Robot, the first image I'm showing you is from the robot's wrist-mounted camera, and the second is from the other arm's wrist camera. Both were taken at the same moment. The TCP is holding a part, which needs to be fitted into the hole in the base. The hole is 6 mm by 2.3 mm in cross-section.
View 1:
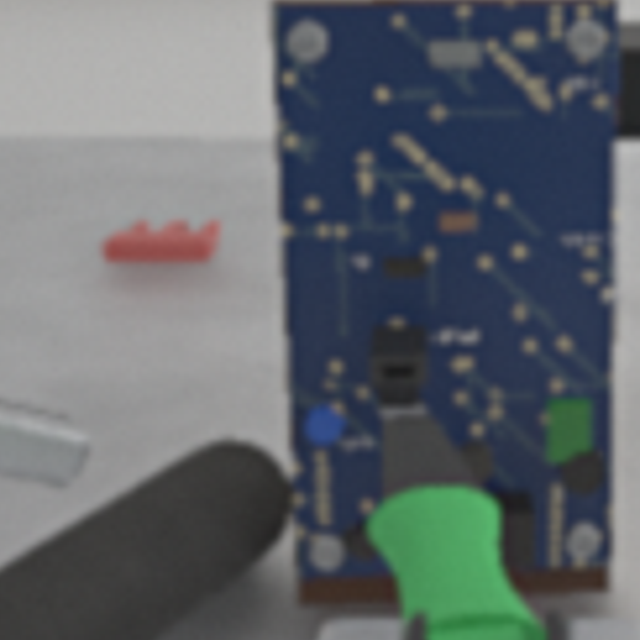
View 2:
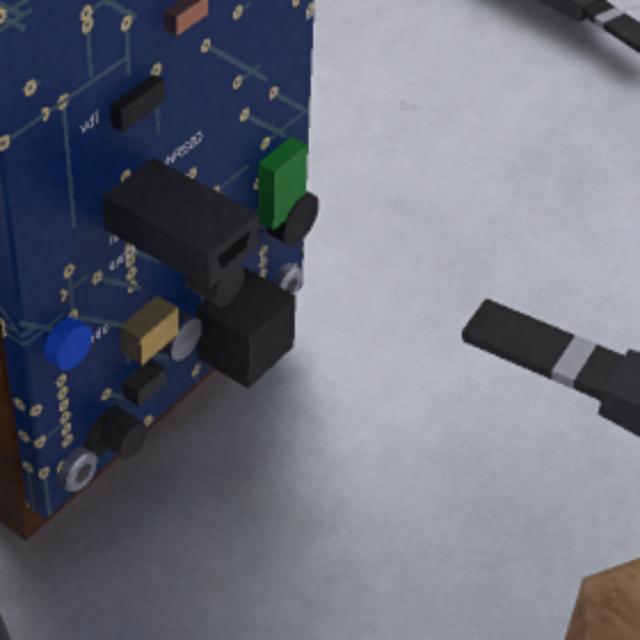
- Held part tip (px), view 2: (472, 321)
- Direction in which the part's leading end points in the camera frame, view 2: [-0.83, -0.36, 0.42]
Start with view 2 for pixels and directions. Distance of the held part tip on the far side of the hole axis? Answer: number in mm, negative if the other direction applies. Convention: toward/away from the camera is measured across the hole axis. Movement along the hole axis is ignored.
-6.1
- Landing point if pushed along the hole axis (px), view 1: (397, 321)
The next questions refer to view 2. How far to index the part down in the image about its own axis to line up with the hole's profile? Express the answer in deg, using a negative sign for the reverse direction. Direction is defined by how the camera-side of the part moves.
0.0
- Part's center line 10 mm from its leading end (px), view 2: (567, 361)
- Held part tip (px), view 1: (395, 390)
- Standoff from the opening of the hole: 30.0 mm
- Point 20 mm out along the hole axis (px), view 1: (397, 419)
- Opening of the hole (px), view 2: (233, 251)
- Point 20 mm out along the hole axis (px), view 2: (382, 332)
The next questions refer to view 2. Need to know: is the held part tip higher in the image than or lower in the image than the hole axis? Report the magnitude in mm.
Higher, 5.3 mm
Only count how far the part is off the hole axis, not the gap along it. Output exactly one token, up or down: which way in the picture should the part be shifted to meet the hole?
down
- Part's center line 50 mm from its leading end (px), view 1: (447, 565)
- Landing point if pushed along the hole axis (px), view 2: (234, 195)
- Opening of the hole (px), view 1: (398, 371)
